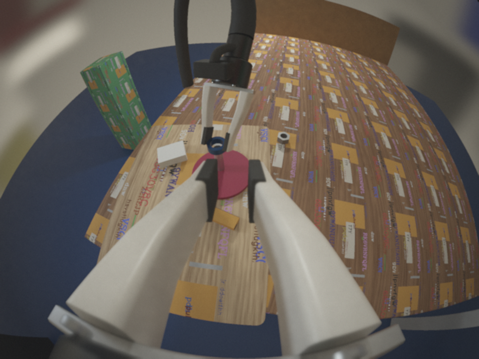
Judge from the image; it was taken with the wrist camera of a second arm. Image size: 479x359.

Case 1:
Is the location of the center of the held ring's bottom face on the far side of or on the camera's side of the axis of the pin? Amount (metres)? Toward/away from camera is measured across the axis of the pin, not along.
Can't tell exactly from this view: somewhere between 0.0040 m to the camera's side and 0.0070 m to the far side. A closer look or another angle would help.
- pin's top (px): (217, 148)
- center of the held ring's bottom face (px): (217, 148)
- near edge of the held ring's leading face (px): (218, 155)
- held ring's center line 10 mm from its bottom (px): (216, 143)
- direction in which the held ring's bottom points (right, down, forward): [0.03, 0.55, 0.83]
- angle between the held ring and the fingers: 36.1°
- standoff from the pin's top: 0.0019 m
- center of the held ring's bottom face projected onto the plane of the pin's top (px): (217, 148)
